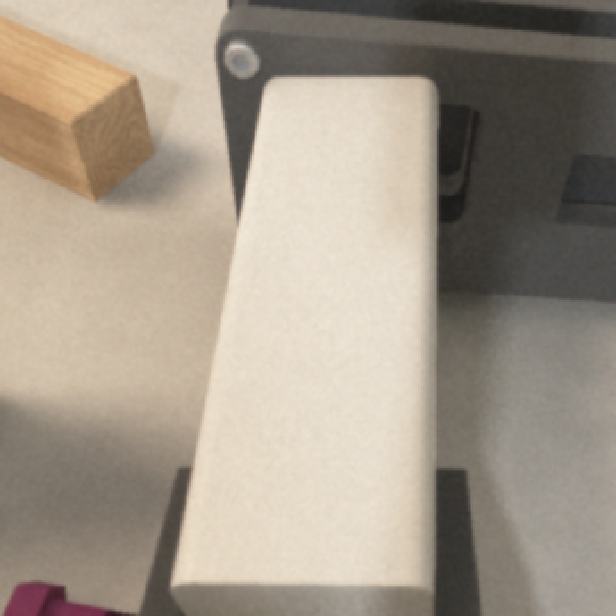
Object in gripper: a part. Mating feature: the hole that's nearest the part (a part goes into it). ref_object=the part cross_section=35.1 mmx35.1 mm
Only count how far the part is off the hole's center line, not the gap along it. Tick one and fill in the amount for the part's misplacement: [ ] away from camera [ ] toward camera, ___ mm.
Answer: Toward camera, 4.3 mm
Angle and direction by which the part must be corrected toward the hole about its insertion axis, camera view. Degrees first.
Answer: 5° clockwise
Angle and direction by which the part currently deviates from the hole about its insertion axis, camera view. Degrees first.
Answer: 5° counterclockwise
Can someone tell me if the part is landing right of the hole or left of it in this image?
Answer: It's landing left of it.
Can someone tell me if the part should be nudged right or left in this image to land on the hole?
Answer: It should be nudged right.
